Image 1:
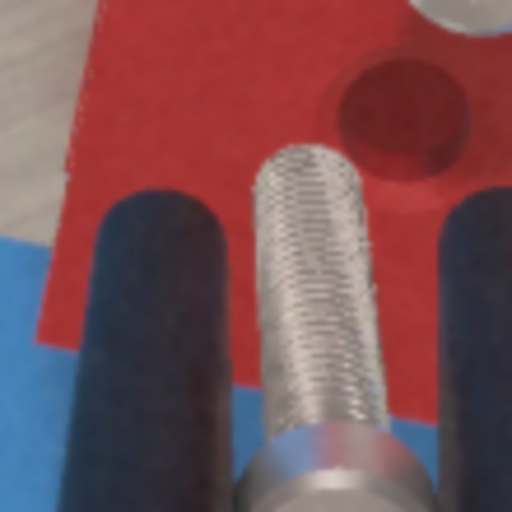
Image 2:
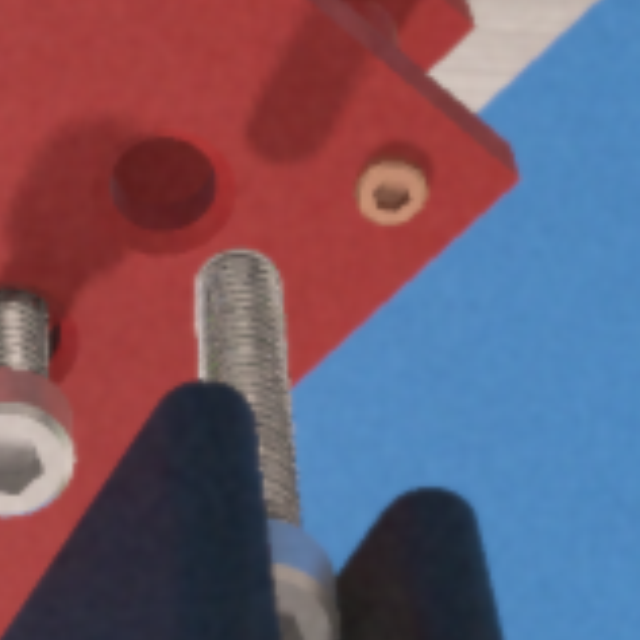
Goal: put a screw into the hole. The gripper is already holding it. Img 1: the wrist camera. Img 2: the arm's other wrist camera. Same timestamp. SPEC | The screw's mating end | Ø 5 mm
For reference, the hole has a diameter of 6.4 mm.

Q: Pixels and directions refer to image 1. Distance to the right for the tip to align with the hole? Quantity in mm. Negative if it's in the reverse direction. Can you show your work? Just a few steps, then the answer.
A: Tip at (307, 191), hole at (405, 129)
Gap along the axis ≈ 7.1 mm
Pushed straight in, it lands at (307, 132)
Its miss has a component of 98.0 px to the left
Scale that way ≈ 21.3 px/mm
Offset = 98.0 / 21.3 = 4.6 mm
Answer: 4.6
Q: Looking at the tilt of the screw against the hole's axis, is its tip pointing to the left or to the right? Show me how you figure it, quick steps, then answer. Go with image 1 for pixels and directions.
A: Tip at (307, 191)
20 mm back along its center line: (323, 386)
If it were straight, that would be at (307, 386)
The difference has a component of 16.7 px to the right
At about 25.06 px/mm, that's 16.7 / 25.06 = 0.7 mm
Its rear end leans asin(0.7 / 20) = 2° that way, so its tip points to the left
Answer: left
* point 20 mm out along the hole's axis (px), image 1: (417, 308)
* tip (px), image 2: (238, 283)
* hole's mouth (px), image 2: (164, 193)
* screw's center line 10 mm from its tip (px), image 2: (243, 370)
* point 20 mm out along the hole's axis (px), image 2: (176, 367)
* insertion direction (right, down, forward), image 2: [-0.03, -0.46, 0.89]
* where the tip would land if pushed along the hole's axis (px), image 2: (232, 224)
